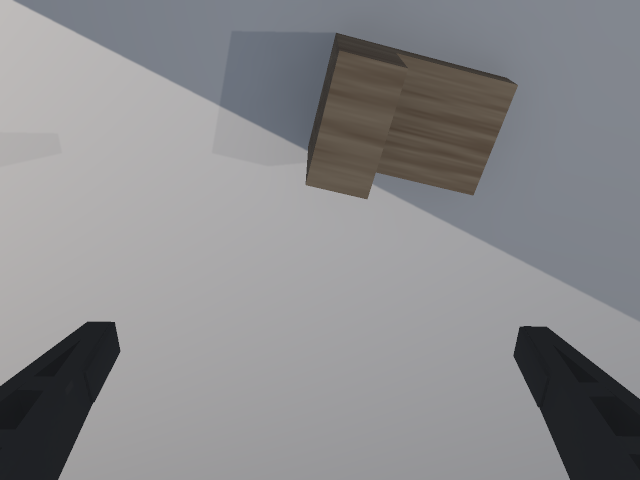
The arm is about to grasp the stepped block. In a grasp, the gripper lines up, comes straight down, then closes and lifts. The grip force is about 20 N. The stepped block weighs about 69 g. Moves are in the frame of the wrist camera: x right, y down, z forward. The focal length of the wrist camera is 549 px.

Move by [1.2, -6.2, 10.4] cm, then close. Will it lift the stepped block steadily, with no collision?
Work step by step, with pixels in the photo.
Open fingertips: [247, 130] and [451, 133]
Their height above the table: 4.6 cm
Way in: clear.
The fingers overlap it by 0.6 cm from their tips.
Width at the pads: 2.7 cm
Once gripped, the pads press on it about 10° from head-on.
Weight: about 69 g
Center of mass: [385, 117], 1.6 cm horizontally from the middle of where it's gripped
The pads can hold that.
Answer: Yes.

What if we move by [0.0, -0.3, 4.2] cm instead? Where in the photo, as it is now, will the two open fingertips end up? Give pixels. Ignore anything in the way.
[174, 300] and [461, 303]

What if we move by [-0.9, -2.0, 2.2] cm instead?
[111, 237] and [444, 241]

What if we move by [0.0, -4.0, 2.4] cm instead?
[154, 155] and [480, 158]

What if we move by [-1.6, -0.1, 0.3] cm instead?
[43, 327] and [430, 331]

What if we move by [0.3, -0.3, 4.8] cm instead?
[190, 296] and [466, 299]

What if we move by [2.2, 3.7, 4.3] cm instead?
[255, 444] and [540, 447]
